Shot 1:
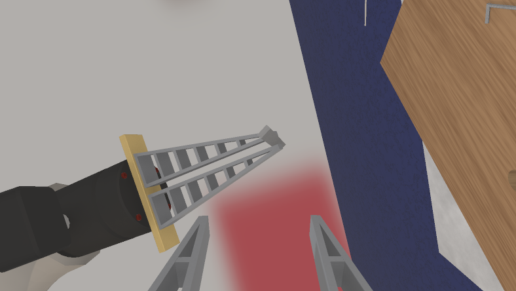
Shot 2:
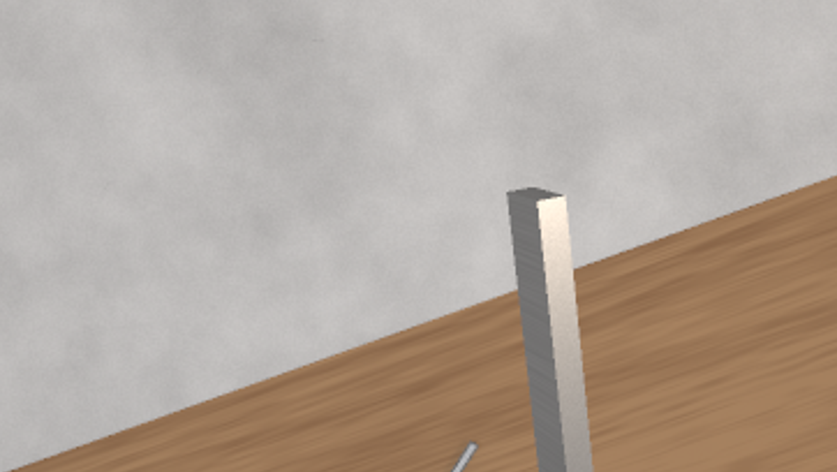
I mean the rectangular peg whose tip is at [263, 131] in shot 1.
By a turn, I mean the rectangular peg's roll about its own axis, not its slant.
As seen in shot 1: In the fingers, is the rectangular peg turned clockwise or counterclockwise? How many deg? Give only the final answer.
counterclockwise, 27 deg
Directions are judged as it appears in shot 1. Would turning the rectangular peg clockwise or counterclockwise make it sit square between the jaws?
clockwise
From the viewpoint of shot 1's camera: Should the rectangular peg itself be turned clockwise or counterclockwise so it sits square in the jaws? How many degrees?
clockwise, 27 deg
